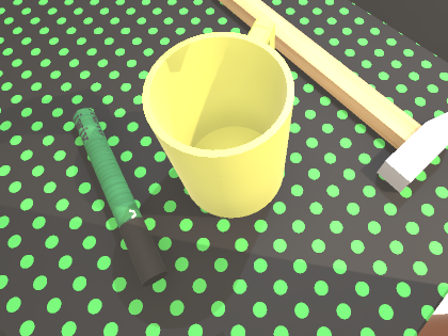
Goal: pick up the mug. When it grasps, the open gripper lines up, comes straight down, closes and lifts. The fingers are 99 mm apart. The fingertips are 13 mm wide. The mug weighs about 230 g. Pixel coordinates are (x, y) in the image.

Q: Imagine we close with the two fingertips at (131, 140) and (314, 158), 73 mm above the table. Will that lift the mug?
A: Yes
